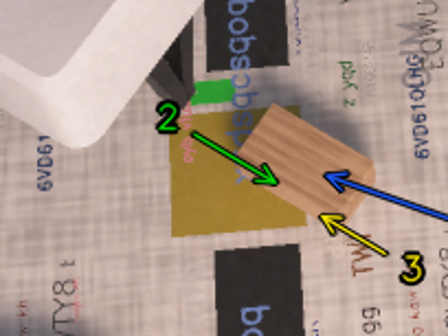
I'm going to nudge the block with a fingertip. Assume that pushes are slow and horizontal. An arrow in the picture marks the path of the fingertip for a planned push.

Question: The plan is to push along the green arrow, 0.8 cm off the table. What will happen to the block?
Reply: It slides, and turns counterclockwise by about 10° (seen from above).
